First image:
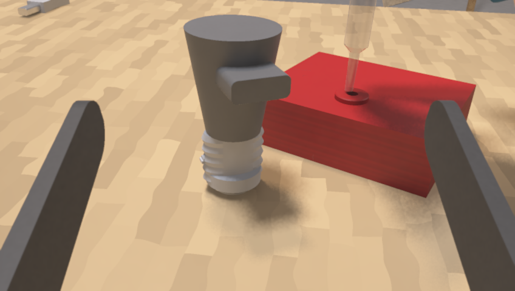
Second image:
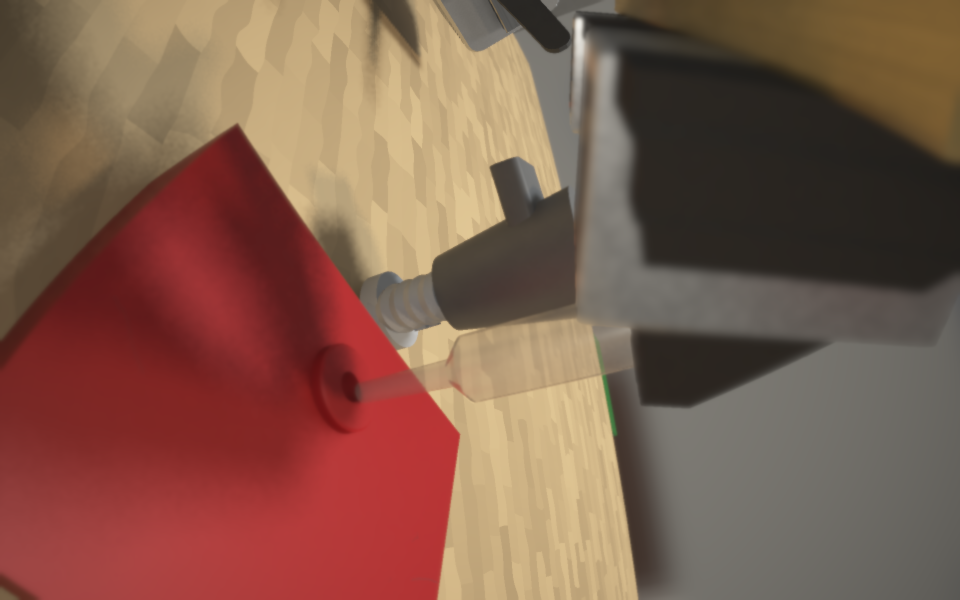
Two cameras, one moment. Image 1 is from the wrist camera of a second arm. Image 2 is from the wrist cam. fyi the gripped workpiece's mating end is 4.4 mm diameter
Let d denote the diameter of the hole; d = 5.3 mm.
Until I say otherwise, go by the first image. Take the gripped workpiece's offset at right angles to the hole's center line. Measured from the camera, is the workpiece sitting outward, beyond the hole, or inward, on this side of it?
Outward
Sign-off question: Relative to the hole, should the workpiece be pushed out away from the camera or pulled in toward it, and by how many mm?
In toward the camera, 1 mm
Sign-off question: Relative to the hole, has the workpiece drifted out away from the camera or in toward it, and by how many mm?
Out away from the camera, 1 mm
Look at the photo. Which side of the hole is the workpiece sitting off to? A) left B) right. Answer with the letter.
A
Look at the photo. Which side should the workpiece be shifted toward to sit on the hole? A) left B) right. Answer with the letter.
B
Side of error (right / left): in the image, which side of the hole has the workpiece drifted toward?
Left
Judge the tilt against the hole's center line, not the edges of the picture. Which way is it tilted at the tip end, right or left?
left
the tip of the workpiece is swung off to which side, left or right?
left
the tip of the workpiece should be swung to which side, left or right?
right
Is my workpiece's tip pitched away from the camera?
No.
